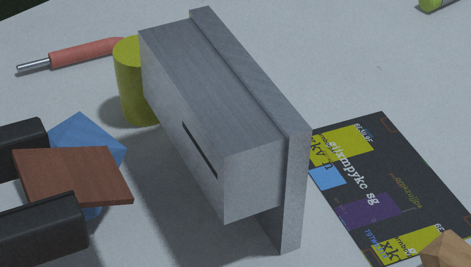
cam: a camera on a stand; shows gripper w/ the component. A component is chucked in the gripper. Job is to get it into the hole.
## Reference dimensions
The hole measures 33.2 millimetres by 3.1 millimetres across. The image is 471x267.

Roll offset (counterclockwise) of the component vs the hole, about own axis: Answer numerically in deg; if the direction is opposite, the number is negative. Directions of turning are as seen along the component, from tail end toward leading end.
2

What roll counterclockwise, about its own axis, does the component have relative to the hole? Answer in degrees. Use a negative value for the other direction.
2

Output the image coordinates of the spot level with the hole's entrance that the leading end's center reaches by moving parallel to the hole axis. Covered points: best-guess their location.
(194, 150)

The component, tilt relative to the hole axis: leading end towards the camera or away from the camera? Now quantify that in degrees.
11° away

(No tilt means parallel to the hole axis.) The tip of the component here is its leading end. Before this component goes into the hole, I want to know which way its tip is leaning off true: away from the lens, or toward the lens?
Away from the lens

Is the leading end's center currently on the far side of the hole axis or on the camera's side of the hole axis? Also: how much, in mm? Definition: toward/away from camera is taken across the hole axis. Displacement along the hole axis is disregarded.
7.0 mm to the far side

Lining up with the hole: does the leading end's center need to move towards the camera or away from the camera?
towards

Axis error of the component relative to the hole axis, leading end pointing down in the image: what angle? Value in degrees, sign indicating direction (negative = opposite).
13

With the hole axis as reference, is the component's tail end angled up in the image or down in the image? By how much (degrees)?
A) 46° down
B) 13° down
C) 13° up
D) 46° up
C

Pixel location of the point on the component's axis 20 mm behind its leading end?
(68, 176)

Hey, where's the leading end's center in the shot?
(119, 173)

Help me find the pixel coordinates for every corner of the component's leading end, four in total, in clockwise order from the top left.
(107, 145), (134, 198), (133, 204), (106, 150)

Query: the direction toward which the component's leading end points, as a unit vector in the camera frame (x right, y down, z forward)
[0.87, -0.03, 0.50]

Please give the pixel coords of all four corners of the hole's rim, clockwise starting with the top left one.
(182, 120), (217, 174), (217, 180), (182, 126)

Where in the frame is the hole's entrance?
(199, 149)

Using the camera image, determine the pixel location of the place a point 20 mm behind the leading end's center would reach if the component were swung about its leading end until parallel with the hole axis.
(68, 190)
